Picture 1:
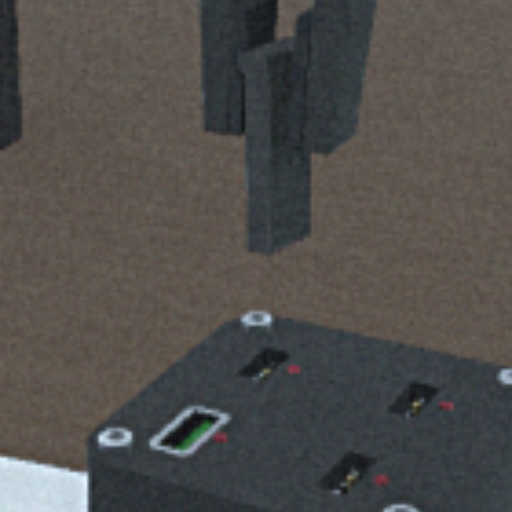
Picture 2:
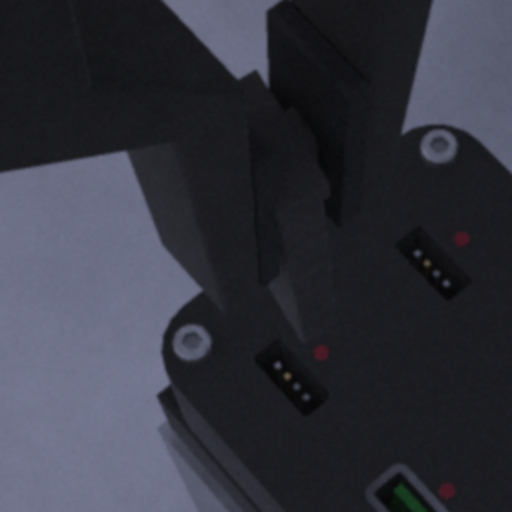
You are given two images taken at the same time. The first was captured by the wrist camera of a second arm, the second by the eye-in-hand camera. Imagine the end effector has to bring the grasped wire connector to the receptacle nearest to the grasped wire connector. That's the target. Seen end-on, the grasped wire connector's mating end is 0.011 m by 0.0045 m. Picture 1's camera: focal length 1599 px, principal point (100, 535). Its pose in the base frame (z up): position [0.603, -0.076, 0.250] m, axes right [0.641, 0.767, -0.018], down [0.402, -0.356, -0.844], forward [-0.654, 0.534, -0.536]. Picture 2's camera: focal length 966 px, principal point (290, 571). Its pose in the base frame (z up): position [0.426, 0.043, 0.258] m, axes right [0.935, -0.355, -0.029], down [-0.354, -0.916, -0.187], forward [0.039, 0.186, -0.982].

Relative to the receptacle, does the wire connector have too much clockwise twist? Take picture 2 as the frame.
Yes.

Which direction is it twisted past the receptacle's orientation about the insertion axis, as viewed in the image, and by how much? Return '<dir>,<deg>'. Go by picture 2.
clockwise,10.7

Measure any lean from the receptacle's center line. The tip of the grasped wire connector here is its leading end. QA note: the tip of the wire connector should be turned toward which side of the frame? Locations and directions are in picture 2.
Left

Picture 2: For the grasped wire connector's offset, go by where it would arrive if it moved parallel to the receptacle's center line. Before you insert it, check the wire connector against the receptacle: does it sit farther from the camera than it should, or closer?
Farther

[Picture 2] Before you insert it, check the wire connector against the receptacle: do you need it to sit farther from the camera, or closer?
Closer

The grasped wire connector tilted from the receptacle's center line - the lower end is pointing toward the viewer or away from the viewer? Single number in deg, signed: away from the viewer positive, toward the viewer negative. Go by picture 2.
1.0

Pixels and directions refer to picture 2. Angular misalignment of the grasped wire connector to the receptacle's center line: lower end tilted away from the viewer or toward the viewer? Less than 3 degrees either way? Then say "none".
none

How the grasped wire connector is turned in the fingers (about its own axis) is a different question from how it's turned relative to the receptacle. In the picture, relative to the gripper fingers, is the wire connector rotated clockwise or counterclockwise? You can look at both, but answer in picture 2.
It's rotated clockwise.

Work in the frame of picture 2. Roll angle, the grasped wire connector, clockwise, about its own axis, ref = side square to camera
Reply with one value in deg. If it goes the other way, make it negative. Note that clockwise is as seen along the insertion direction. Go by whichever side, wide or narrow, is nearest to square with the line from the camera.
-19.0

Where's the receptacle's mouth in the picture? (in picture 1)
(264, 364)

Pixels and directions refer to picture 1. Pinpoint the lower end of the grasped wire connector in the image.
(279, 243)

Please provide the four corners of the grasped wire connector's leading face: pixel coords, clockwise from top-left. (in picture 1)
(245, 251), (288, 231), (312, 236), (269, 256)

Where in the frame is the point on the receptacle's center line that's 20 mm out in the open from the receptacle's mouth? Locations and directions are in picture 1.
(269, 247)

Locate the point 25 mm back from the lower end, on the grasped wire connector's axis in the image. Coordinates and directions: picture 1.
(278, 79)

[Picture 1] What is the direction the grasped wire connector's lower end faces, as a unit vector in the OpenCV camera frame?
[0.06, 0.87, 0.49]

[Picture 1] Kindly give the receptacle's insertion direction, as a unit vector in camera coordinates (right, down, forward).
[0.02, 0.84, 0.54]

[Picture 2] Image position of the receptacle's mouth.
(291, 377)

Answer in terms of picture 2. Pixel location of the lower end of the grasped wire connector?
(297, 297)

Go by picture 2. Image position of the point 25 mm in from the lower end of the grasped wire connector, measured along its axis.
(272, 172)

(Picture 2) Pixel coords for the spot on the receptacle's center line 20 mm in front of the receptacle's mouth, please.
(286, 309)

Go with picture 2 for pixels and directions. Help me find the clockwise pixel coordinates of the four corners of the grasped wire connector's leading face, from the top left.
(257, 269), (291, 249), (338, 326), (304, 346)

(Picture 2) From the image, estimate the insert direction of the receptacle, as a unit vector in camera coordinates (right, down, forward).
[0.03, 0.19, 0.98]

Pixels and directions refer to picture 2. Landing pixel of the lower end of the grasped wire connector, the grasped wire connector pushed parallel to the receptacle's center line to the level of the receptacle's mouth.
(301, 369)

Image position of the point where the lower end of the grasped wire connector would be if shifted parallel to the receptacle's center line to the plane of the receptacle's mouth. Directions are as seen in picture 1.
(273, 366)
